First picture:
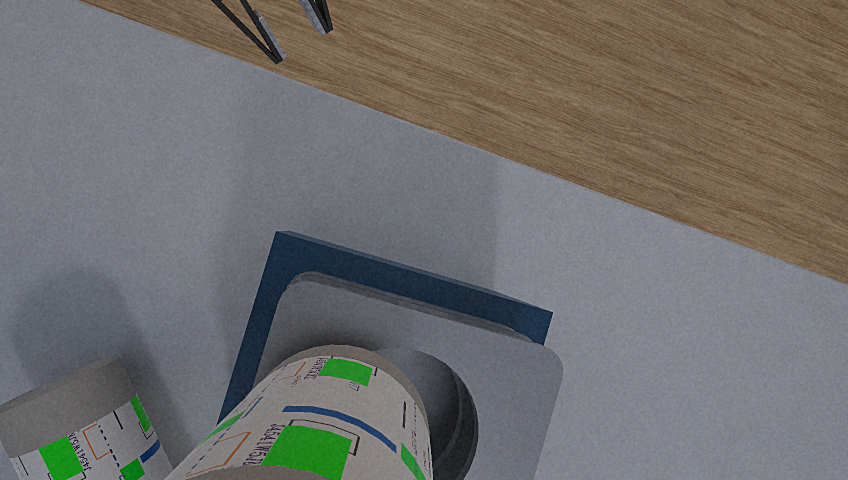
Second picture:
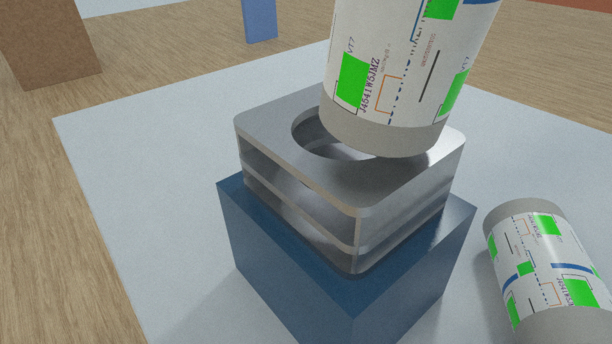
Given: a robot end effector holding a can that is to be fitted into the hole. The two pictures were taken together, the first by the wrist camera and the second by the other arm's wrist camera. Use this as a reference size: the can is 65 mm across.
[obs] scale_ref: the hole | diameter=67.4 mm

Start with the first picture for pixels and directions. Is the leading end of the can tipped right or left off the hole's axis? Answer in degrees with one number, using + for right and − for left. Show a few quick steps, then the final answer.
Leading end at (337, 434)
30 mm back along its center line: (324, 470)
If it were straight, that would be at (339, 469)
The difference has a component of 15.2 px left
At about 3.4 px/mm, that's 15.2 / 3.4 = 4.5 mm
Its tail end leans asin(4.5 / 30) = 9° that way, so its leading end points right
Final answer: +9

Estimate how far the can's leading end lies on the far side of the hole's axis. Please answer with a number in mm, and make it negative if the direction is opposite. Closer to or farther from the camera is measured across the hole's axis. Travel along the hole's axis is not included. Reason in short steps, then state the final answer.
The first picture: leading end at (337, 434), hole at (393, 435)
The second picture: leading end at (377, 121), hole at (346, 127)
Let g be the gap along the axis, d the offset away from the first picture's camera, and s the offset to the right in the first picture
s ≈ -20.0 mm
In the first picture it looks -6.9 mm out along the axis: 0.36 g + 0.93 d + 0.11 s = -6.9
In the second picture it looks 4.2 mm out along the axis: 0.86 g + 0.5 d + 0.13 s = 4.2
Solving: g = 14.0 mm, d = -10.5 mm
Final answer: -10.5

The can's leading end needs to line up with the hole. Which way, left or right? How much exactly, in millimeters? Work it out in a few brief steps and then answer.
Leading end at (337, 434), hole at (393, 435)
Gap along the axis ≈ 14.1 mm
Pushed straight in, it lands at (336, 421)
Its miss has a component of 53.4 px left
Scale that way ≈ 2.66 px/mm
Offset = 53.4 / 2.66 = 20.1 mm
Final answer: right, 20.1 mm
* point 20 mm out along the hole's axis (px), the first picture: (400, 455)
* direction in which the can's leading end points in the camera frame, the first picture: [-0.02, -0.02, 1.00]
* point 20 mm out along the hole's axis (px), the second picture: (347, 97)
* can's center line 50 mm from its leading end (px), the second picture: (405, 27)
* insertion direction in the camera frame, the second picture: [0.02, 0.78, 0.62]
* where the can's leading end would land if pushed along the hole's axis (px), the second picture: (374, 142)

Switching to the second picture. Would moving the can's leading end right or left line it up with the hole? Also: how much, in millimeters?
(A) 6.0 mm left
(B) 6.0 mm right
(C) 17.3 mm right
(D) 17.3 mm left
D
